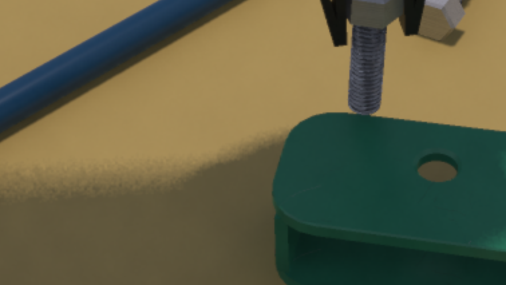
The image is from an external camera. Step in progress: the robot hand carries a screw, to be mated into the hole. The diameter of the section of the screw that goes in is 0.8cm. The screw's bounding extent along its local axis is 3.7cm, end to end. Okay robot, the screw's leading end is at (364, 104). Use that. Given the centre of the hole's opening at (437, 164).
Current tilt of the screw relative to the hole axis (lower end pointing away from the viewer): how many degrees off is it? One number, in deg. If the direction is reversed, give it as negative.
+1

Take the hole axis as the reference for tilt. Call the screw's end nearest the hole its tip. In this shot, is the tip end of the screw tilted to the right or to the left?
It's tilted to the left.

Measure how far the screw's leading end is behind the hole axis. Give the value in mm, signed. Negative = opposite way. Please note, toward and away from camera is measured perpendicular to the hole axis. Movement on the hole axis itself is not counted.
+16.4
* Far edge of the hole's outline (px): (437, 150)
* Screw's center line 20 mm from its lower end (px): (368, 39)
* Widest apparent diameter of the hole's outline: 41 px
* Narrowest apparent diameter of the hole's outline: 28 px
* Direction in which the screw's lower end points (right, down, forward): [-0.02, 0.81, 0.59]
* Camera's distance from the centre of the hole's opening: 34.5 cm
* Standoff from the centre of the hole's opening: 3.0 mm
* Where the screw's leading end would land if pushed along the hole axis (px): (364, 114)
